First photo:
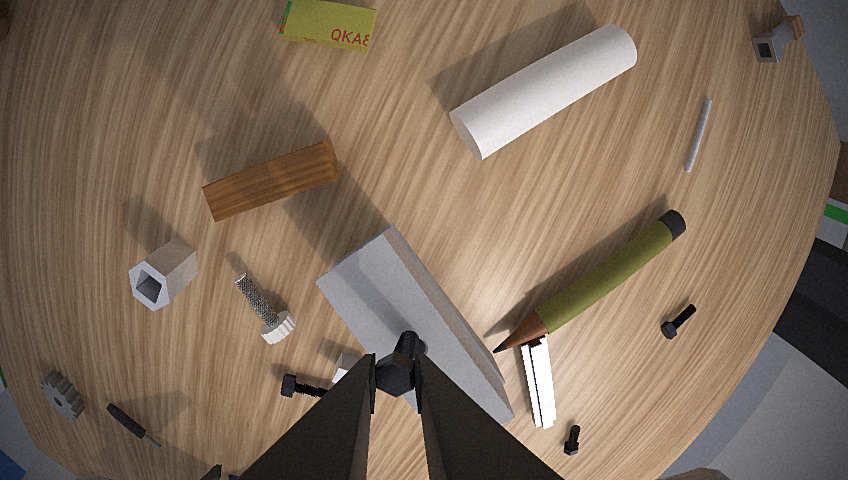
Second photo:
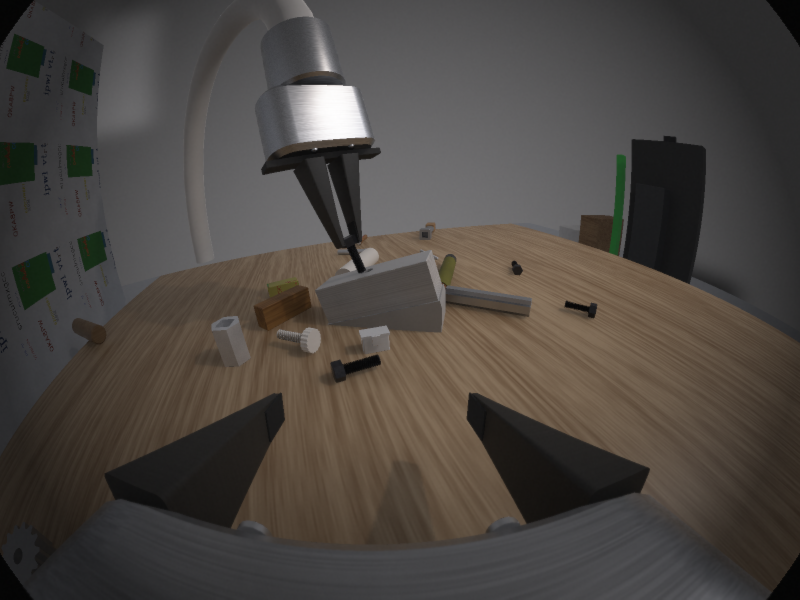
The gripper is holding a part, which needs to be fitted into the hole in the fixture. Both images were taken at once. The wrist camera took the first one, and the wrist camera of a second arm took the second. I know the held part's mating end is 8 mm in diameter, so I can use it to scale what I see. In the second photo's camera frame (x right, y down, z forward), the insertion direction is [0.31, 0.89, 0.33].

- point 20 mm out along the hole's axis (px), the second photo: [358, 249]
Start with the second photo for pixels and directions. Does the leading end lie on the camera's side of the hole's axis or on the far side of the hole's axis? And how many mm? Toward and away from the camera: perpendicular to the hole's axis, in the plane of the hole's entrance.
3.2 mm to the far side
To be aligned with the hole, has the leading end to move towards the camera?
yes
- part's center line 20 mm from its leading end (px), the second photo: [352, 250]
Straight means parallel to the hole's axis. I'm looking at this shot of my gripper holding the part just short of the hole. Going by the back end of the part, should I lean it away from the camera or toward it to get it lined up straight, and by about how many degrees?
Away from the camera, 5°
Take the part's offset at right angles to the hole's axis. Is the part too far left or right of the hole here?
left
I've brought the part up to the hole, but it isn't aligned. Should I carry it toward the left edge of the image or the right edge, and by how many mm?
The right edge, 3.8 mm
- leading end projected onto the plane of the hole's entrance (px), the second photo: [362, 271]
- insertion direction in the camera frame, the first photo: [0.02, -0.11, 0.99]
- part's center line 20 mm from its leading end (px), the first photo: [400, 362]
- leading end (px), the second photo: [362, 271]
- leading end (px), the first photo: [409, 338]
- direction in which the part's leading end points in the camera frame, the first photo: [0.13, -0.15, 0.98]
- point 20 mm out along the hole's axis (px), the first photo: [411, 371]
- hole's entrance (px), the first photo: [414, 348]
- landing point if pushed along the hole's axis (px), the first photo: [409, 338]
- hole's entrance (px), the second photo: [366, 271]
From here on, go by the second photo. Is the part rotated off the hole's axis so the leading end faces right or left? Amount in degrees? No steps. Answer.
4° right
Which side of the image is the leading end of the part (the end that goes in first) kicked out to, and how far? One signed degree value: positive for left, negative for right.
-4°
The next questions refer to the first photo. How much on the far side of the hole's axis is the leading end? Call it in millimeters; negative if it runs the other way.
-4.4
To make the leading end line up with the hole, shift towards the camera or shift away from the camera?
away
